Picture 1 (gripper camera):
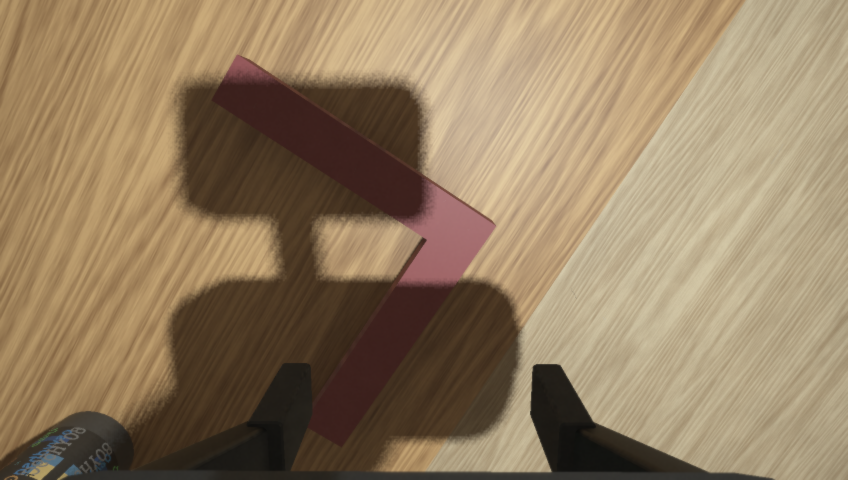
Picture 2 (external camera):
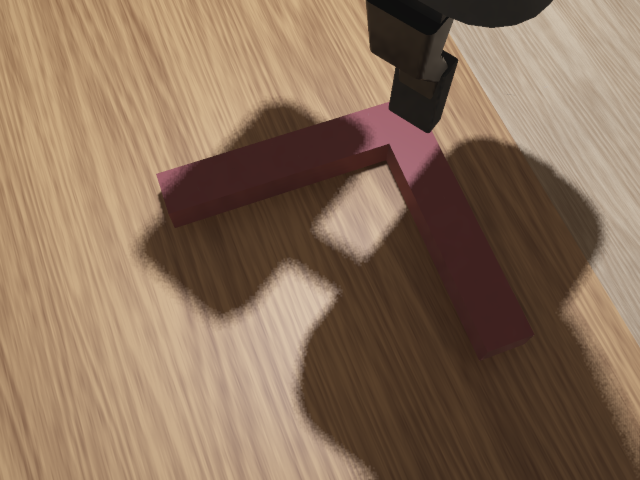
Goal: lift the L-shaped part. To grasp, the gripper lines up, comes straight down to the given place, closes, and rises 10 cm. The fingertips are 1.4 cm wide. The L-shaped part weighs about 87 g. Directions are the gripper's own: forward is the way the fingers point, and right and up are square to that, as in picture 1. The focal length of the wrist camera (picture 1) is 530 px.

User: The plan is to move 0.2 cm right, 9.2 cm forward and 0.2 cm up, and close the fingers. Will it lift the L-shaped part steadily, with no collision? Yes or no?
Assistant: No
